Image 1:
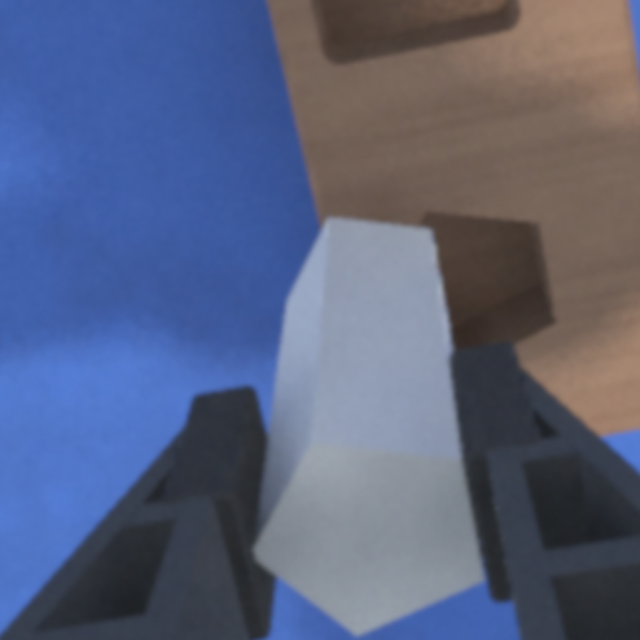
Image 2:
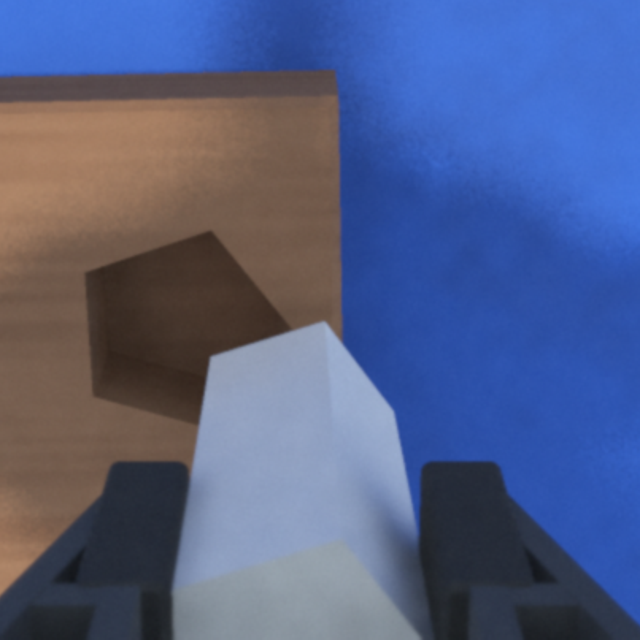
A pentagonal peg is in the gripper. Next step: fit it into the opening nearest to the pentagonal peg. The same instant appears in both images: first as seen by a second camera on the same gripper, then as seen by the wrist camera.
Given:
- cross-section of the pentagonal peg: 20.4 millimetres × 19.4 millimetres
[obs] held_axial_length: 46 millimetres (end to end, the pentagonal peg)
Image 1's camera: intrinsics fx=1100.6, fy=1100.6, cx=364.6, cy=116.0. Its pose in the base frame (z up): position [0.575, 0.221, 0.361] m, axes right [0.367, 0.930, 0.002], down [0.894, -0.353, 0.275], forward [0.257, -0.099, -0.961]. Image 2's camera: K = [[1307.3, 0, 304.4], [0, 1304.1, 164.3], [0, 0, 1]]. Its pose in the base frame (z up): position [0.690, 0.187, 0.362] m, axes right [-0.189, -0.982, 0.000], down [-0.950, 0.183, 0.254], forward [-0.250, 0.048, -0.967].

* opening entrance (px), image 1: (472, 288)
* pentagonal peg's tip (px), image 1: (371, 286)
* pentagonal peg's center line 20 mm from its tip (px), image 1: (371, 371)
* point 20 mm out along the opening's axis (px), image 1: (488, 362)
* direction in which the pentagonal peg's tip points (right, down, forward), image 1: [0.00, -0.32, 0.95]
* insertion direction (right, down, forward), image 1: [0.00, -0.28, 0.96]
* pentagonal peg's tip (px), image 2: (293, 412)
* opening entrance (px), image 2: (180, 333)
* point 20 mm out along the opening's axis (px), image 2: (161, 412)
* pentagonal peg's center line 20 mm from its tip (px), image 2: (293, 498)
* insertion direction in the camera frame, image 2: [0.00, -0.25, 0.97]
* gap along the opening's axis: 7 mm
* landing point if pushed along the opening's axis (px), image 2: (293, 384)
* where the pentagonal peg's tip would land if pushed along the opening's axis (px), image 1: (370, 263)
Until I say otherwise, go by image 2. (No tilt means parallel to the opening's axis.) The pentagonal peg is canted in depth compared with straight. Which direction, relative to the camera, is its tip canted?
Away from the camera
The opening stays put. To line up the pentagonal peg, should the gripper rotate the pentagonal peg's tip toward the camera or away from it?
Rotate the tip 2° toward the camera.
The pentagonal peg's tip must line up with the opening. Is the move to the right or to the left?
left
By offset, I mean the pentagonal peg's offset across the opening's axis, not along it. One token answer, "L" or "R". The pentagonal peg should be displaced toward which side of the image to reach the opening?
L
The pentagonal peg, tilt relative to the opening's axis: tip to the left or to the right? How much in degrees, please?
0 deg
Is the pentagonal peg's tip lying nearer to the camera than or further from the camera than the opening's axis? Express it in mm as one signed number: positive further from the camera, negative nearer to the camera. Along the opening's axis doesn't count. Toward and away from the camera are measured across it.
4
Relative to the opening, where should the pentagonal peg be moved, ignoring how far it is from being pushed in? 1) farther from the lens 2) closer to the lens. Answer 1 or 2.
2
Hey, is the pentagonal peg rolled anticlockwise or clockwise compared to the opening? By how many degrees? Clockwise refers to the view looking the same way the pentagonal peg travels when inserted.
clockwise, 1 deg
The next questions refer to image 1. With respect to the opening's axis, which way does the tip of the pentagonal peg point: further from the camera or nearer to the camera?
nearer
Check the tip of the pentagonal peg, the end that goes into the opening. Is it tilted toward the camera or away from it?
Toward the camera
